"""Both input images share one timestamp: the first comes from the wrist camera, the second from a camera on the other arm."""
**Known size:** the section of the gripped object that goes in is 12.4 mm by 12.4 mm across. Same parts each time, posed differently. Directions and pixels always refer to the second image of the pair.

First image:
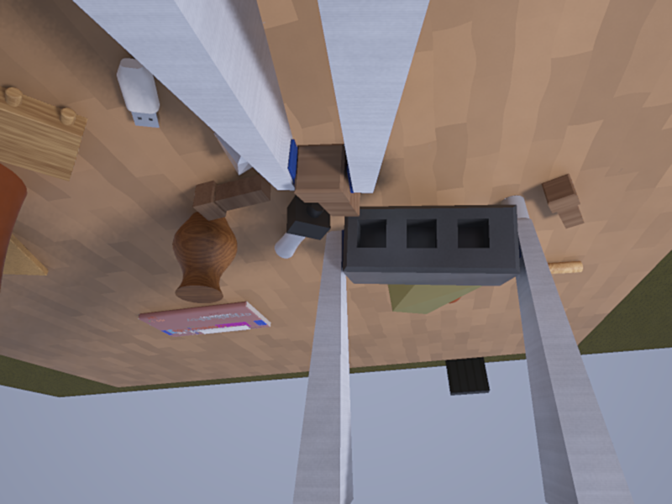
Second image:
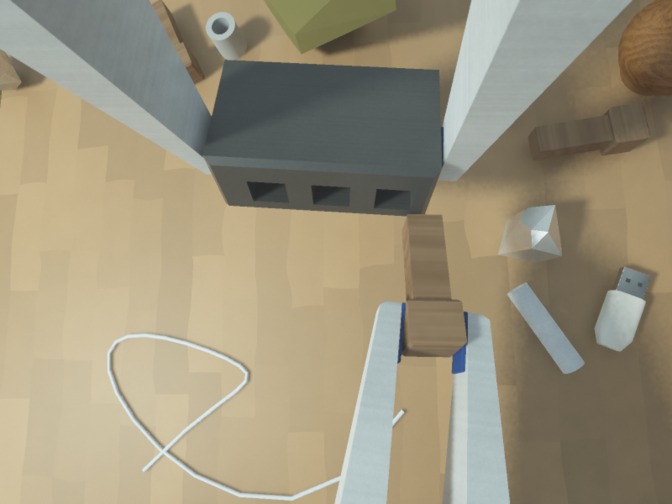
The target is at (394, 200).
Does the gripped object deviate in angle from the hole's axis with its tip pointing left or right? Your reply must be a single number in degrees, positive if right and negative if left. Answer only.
-4

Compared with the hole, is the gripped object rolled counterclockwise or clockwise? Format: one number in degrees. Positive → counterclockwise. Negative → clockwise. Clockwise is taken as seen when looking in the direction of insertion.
-2

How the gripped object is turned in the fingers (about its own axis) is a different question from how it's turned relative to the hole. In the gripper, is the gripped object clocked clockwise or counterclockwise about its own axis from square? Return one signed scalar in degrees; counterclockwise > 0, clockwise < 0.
0
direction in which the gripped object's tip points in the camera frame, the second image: [0.01, -0.90, 0.44]

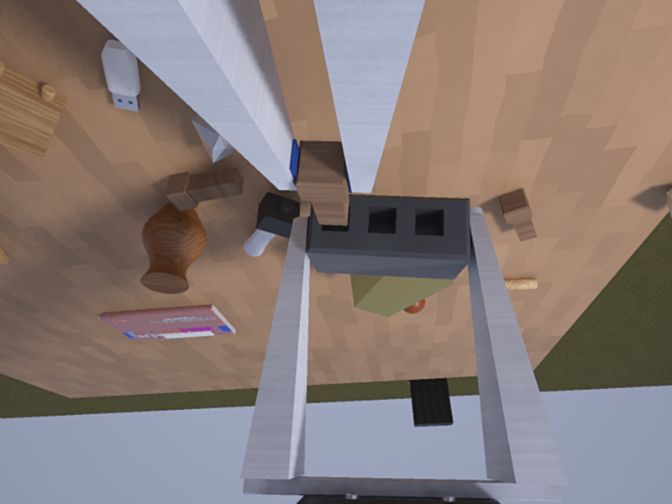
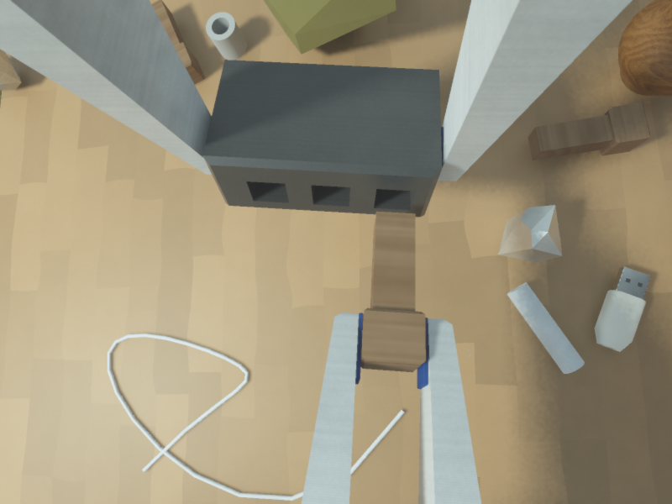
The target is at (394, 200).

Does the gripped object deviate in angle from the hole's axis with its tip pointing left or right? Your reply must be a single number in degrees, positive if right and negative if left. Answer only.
0

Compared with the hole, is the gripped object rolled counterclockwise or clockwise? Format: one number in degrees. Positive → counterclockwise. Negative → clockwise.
0

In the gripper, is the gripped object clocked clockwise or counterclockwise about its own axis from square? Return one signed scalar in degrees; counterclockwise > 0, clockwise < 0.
0
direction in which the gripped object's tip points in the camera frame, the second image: [0.07, -0.92, 0.39]

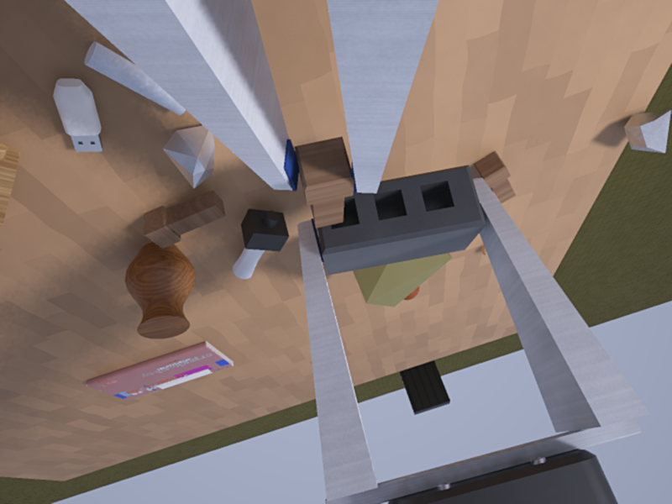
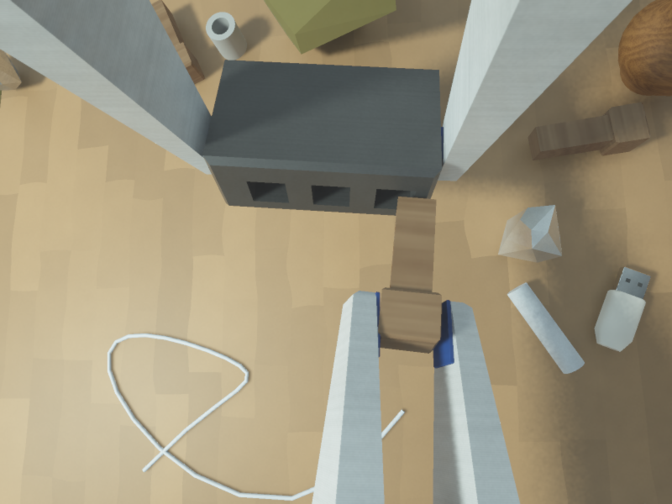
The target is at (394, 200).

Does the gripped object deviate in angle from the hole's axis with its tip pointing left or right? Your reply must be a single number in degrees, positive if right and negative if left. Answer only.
3

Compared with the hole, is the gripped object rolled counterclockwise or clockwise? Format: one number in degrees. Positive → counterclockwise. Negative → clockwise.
3

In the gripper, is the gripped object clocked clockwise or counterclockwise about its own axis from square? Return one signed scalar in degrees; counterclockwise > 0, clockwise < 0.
18
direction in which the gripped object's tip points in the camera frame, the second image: [0.13, -0.91, 0.39]

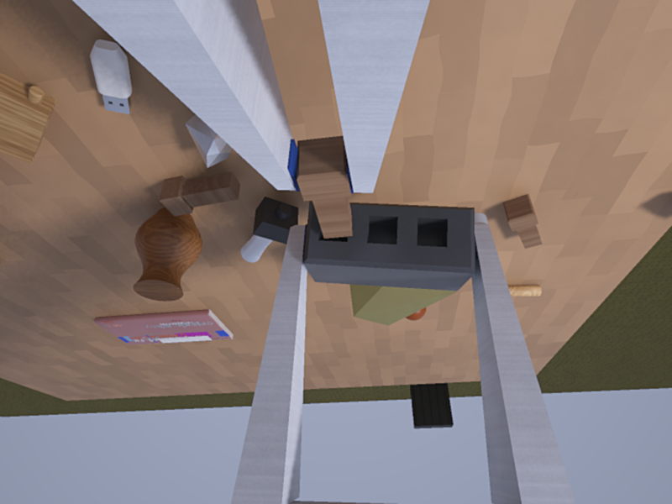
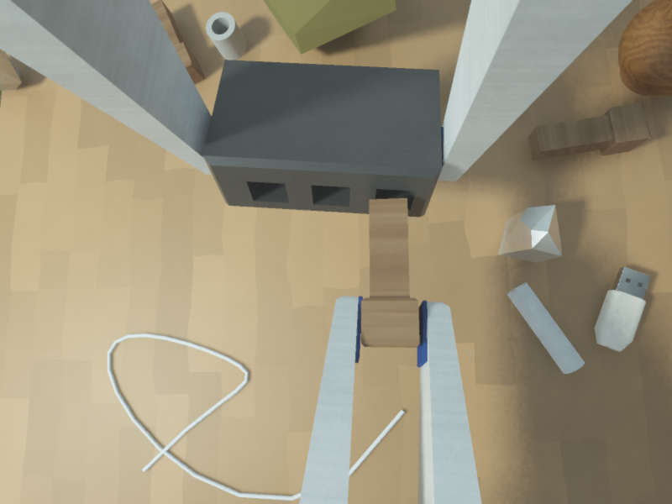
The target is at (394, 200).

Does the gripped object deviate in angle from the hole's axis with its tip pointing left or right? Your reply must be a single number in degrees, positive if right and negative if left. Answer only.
-2

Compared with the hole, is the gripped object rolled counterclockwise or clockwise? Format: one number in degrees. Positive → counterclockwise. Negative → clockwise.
7

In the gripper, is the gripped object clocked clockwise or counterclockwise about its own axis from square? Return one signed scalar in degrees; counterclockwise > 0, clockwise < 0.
7
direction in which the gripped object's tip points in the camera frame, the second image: [0.01, -0.98, 0.21]

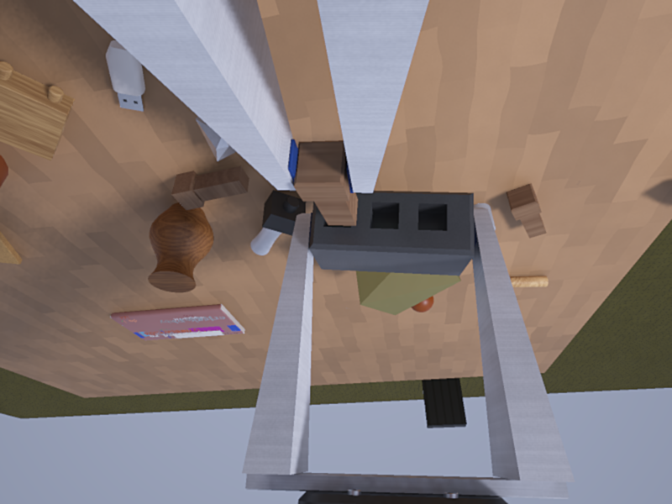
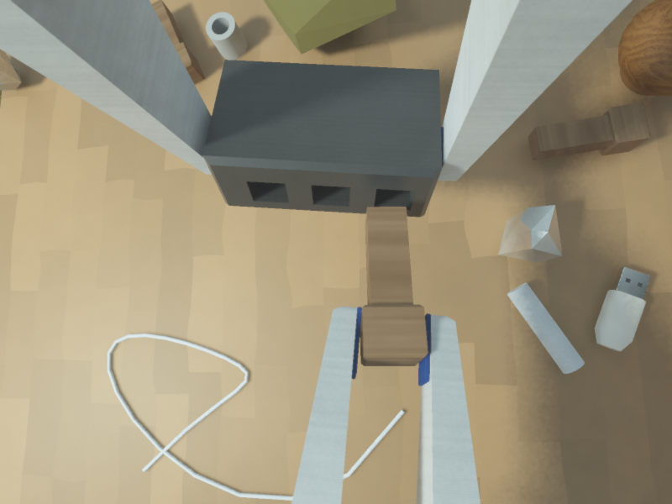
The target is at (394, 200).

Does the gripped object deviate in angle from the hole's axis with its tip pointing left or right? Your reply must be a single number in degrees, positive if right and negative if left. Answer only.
-4

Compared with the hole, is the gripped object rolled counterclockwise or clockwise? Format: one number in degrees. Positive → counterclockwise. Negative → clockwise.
0

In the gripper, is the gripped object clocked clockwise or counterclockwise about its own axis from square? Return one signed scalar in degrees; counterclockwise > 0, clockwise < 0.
0
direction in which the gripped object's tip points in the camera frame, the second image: [0.00, -0.92, 0.39]

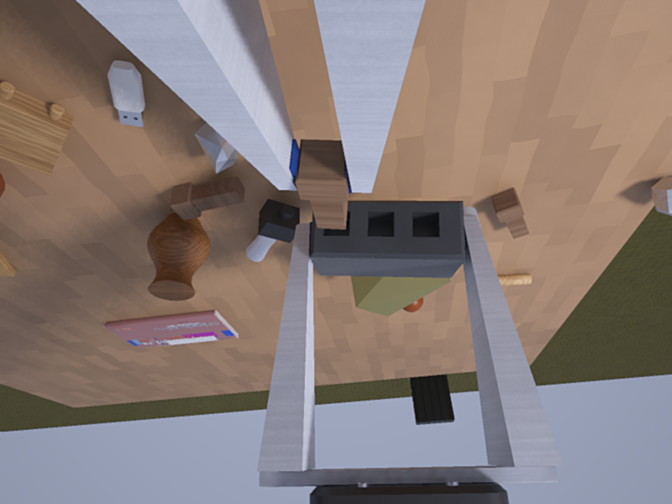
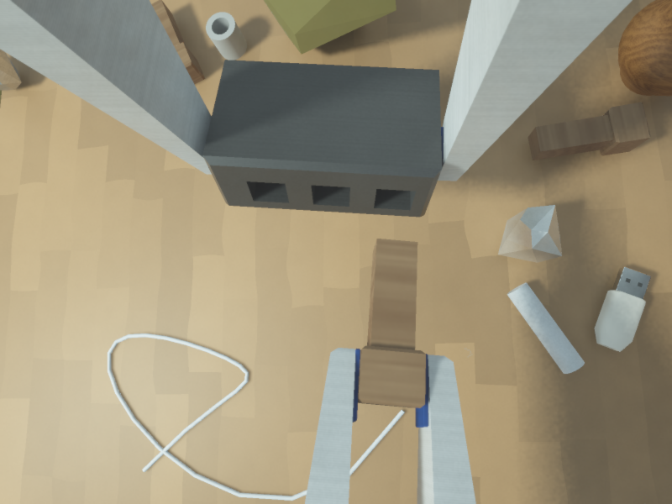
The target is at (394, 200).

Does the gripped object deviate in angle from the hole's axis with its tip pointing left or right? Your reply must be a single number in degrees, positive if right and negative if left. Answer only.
1

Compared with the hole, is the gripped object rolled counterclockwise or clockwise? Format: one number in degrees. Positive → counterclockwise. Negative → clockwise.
-2

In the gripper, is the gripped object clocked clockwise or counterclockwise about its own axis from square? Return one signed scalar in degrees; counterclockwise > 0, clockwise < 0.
0
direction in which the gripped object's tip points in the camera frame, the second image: [0.09, -0.94, 0.34]
